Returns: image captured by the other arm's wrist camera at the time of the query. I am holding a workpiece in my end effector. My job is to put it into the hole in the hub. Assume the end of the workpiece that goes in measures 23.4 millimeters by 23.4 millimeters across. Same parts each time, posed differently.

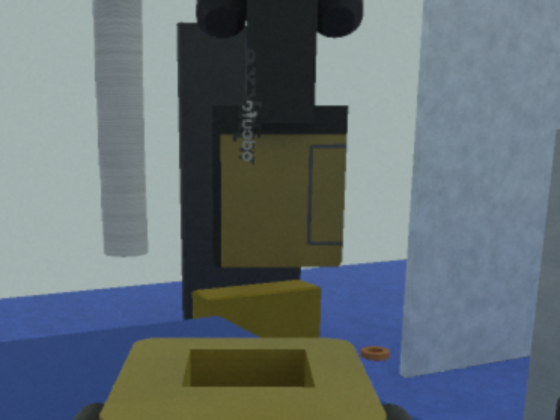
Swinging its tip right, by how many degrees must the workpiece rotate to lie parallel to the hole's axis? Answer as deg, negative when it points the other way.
0.0

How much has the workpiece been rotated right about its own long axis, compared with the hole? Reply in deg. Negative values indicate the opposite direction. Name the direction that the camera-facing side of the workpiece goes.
0.0

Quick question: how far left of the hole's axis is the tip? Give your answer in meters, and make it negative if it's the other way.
-0.0052

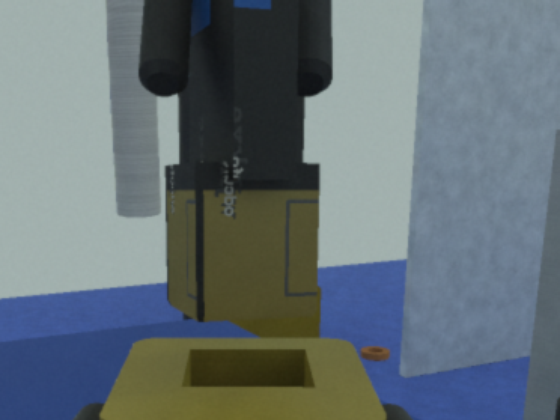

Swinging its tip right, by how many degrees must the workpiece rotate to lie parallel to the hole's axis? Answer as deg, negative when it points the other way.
0.1

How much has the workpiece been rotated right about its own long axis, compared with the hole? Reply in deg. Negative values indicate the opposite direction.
18.2

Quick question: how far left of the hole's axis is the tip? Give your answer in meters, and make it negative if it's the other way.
0.0019
